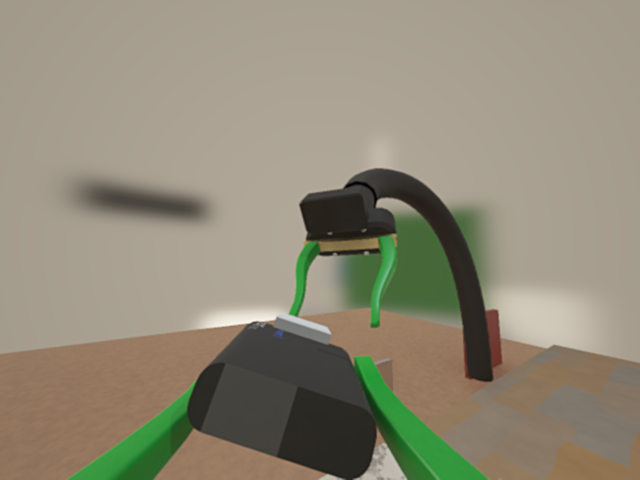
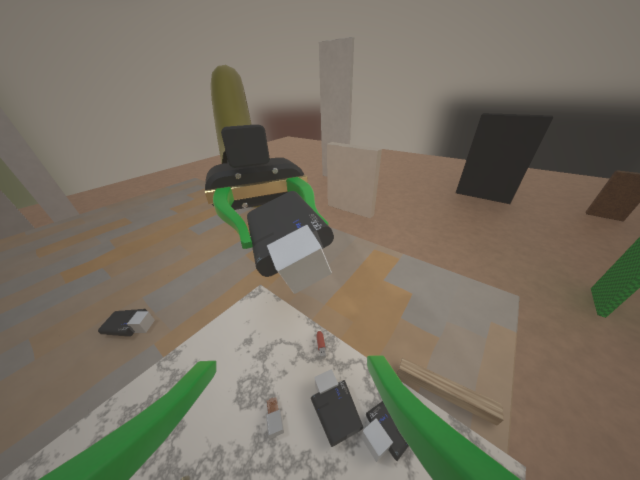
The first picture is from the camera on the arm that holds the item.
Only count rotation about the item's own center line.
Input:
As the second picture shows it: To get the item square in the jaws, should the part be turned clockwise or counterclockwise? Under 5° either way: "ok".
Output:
clockwise
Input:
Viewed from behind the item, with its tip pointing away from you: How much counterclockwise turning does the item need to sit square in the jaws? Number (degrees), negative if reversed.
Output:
18.5
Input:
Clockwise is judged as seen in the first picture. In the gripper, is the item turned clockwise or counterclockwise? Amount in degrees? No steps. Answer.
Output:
clockwise, 18.5°
